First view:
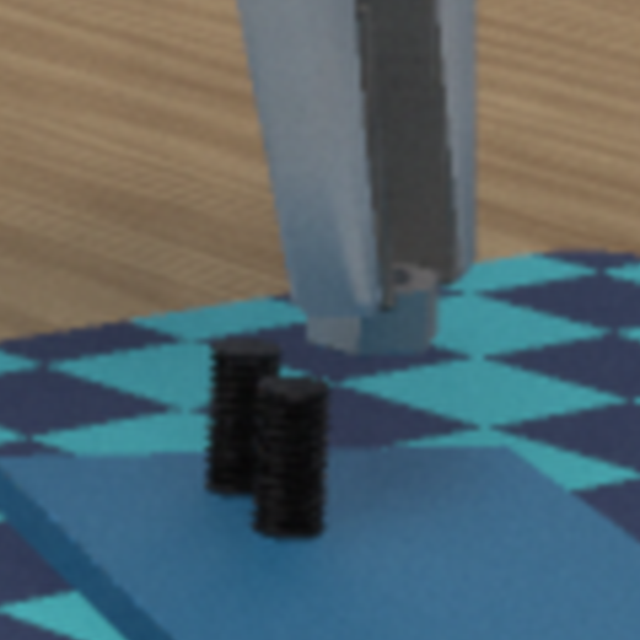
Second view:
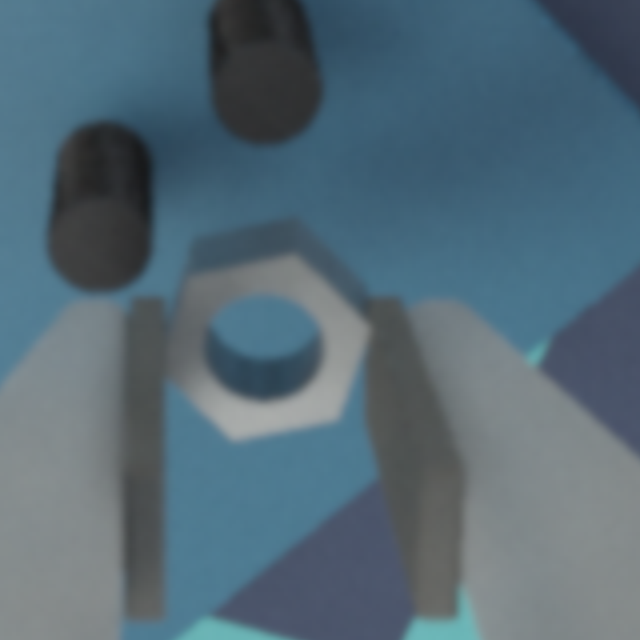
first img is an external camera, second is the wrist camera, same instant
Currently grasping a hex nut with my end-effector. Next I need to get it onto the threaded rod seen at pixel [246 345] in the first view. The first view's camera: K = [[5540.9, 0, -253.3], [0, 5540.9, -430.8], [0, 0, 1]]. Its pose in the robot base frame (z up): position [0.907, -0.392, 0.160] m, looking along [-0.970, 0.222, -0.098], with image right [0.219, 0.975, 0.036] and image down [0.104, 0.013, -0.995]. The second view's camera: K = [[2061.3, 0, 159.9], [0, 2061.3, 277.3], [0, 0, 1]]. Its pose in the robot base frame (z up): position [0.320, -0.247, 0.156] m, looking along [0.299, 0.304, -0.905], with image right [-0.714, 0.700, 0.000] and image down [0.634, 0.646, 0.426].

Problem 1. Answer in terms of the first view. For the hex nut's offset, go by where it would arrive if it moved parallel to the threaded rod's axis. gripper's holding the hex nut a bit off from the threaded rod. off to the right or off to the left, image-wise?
to the right
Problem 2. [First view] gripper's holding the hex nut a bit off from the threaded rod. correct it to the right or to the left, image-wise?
to the left
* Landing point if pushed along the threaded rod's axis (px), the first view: [370, 367]
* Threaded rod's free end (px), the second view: [267, 96]
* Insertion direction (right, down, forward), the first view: [-0.04, 0.99, 0.10]
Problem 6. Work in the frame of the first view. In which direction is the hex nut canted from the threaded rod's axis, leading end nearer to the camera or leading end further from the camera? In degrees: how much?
3° further
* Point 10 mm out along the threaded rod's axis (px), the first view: [250, 254]
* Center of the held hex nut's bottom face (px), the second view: [265, 305]
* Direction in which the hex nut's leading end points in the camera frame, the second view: [0.06, -0.42, 0.90]
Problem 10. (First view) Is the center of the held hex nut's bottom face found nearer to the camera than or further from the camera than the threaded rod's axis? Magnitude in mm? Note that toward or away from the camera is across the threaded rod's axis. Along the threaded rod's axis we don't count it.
6.3 mm nearer
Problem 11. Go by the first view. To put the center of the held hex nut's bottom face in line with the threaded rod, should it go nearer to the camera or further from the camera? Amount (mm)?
6.3 mm further
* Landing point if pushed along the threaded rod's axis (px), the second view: [263, 287]
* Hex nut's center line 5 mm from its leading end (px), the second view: [264, 337]
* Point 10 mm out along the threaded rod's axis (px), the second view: [274, 149]
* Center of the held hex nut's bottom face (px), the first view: [372, 338]
